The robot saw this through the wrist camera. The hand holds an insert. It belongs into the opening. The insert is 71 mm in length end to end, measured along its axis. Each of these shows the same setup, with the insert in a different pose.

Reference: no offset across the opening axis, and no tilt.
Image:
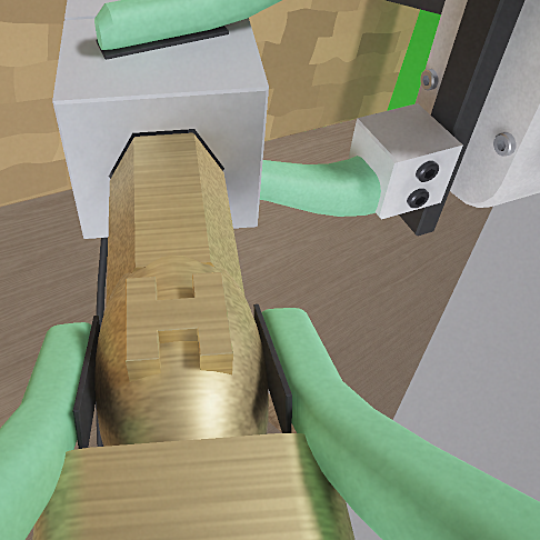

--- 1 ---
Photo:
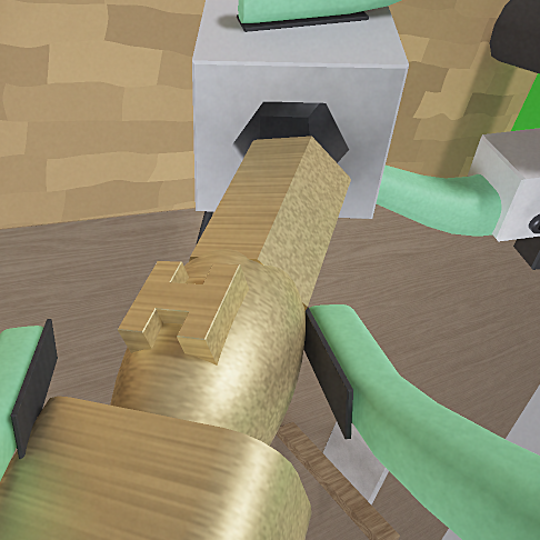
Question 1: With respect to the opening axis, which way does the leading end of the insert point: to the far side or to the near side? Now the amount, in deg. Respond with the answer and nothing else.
Near side, 2 deg
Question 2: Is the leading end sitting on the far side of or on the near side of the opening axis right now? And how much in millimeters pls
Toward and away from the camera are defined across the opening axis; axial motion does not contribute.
Far side, 3 mm
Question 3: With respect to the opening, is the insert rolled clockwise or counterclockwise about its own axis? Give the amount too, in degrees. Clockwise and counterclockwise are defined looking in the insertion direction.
Counterclockwise, 17 deg
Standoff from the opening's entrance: 5 mm

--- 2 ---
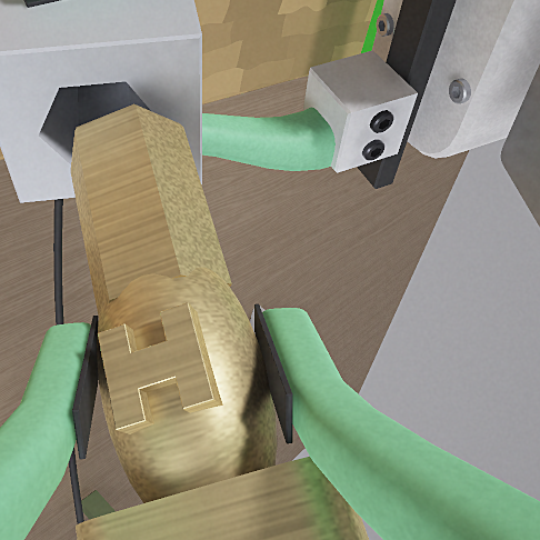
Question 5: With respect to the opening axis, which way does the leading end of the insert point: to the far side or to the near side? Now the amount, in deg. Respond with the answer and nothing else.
Near side, 11 deg
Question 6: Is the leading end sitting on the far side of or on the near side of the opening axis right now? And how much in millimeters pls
0 mm
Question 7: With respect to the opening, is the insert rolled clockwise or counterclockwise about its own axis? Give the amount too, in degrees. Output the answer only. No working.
Counterclockwise, 17 deg
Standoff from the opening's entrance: 3 mm

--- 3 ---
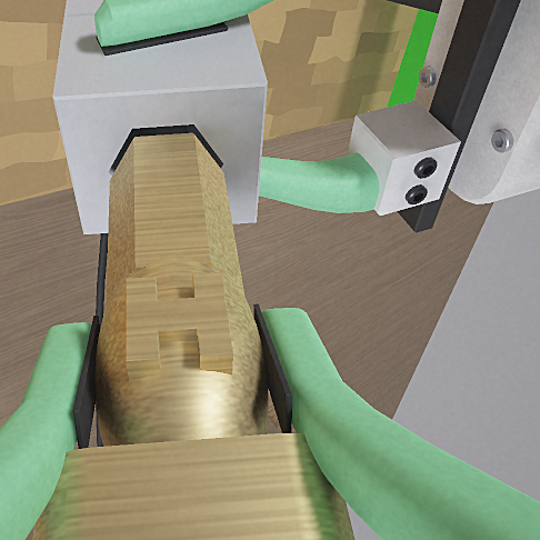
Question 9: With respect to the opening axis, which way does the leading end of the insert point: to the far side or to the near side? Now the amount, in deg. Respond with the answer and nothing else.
0 deg
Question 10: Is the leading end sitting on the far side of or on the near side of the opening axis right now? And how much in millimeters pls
0 mm
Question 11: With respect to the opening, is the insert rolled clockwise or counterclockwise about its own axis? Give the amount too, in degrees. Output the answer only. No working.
0 deg
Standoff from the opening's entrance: 1 mm

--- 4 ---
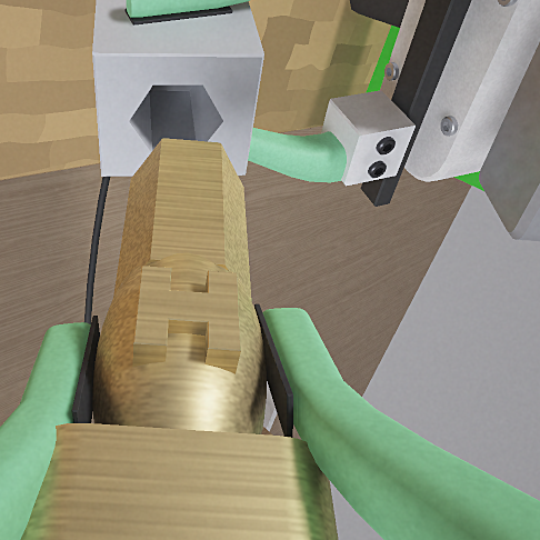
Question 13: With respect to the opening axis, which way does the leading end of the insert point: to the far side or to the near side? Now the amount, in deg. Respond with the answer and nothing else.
Far side, 3 deg
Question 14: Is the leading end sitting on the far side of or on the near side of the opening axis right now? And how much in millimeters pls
Near side, 6 mm
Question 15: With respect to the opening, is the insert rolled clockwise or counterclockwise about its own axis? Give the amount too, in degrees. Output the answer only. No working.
Clockwise, 2 deg
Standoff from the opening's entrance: 25 mm

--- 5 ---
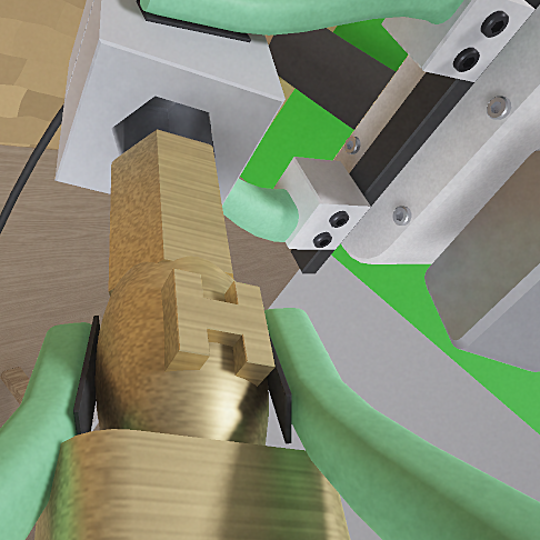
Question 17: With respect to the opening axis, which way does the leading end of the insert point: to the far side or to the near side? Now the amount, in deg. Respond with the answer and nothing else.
0 deg
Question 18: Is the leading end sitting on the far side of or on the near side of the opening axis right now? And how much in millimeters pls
0 mm
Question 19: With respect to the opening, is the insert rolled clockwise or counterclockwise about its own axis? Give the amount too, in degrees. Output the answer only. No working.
0 deg
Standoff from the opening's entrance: 8 mm

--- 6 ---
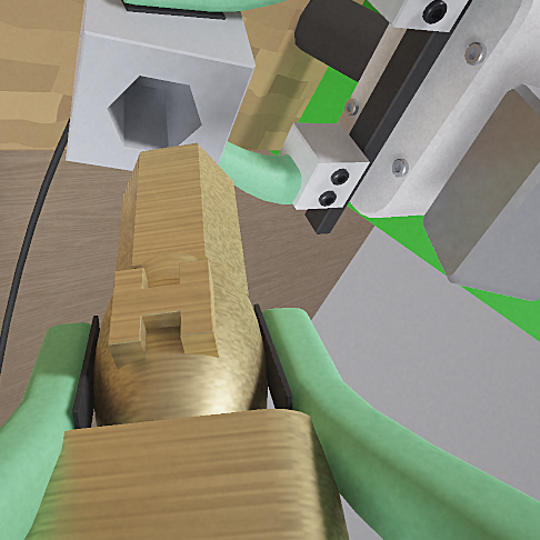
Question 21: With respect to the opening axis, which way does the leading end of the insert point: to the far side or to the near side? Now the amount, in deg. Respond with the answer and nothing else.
Far side, 6 deg
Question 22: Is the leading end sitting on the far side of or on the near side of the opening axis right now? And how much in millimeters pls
Near side, 2 mm
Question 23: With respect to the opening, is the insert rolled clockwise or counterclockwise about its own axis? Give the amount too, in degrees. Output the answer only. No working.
Counterclockwise, 24 deg
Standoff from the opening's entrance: 23 mm

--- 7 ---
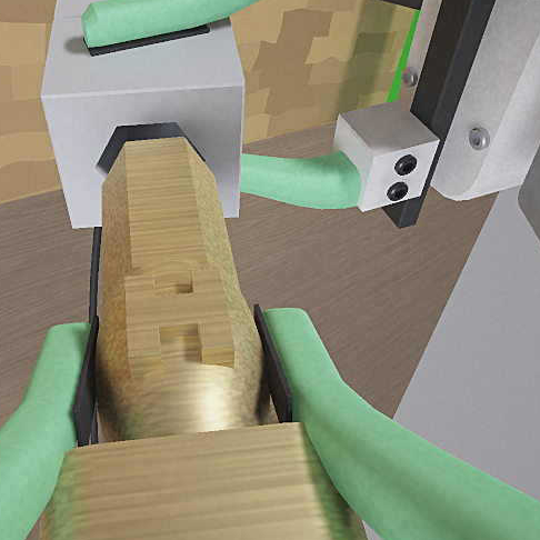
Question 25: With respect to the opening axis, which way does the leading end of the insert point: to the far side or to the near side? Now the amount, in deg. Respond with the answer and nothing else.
Far side, 2 deg
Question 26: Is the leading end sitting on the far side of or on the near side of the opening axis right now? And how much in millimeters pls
Near side, 1 mm
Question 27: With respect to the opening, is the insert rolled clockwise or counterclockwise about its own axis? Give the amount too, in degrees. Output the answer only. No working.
0 deg
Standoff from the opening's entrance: 5 mm
